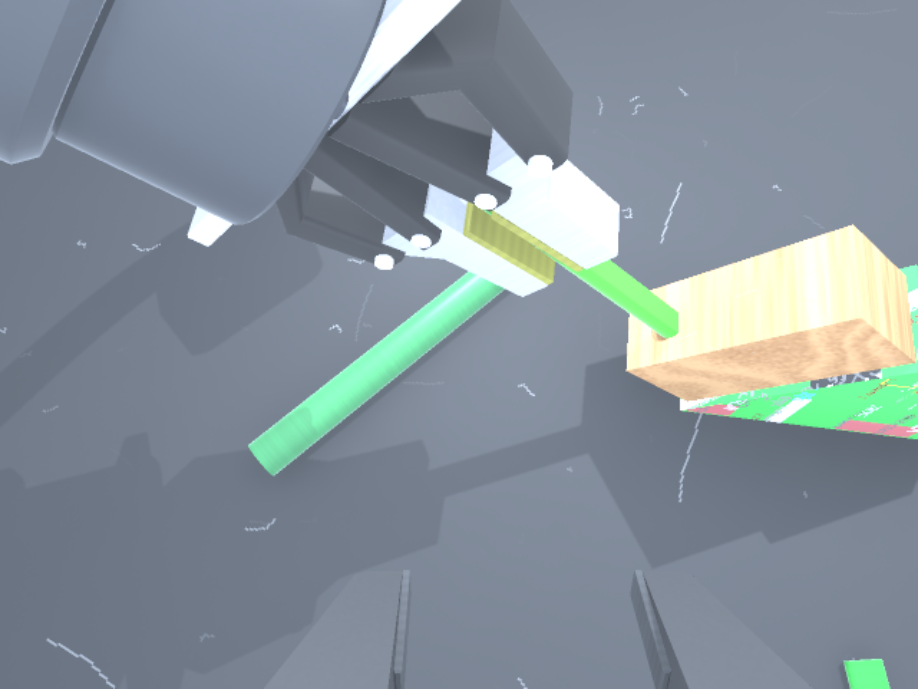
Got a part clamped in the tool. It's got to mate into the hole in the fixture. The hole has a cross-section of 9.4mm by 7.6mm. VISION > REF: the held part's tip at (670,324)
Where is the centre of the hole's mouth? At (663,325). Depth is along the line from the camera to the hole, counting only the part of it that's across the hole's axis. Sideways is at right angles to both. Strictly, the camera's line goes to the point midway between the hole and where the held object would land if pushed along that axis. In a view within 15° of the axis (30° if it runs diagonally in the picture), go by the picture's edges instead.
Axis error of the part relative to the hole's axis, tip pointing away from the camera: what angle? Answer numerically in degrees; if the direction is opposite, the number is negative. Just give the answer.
1.0
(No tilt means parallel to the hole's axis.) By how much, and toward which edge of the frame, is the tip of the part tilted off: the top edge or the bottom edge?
3.4° toward the bottom edge
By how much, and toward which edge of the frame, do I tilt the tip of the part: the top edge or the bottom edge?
3.4° toward the top edge
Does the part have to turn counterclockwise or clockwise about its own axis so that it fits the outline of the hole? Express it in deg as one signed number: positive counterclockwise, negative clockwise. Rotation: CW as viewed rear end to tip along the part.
-2.6
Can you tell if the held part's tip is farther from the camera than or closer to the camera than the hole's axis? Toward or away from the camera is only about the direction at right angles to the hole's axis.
Closer
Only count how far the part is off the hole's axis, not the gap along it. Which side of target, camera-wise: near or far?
Near.
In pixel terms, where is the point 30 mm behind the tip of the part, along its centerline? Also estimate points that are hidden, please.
(607,278)
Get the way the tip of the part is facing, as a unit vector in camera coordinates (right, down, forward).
[0.73, 0.38, 0.57]
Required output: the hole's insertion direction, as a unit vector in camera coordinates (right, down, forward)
[0.77, 0.34, 0.55]
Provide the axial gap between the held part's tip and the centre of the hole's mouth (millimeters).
1 mm
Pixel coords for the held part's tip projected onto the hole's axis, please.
(660,323)
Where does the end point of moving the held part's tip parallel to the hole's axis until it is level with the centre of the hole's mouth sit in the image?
(673,326)
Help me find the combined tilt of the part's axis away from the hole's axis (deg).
3.6°
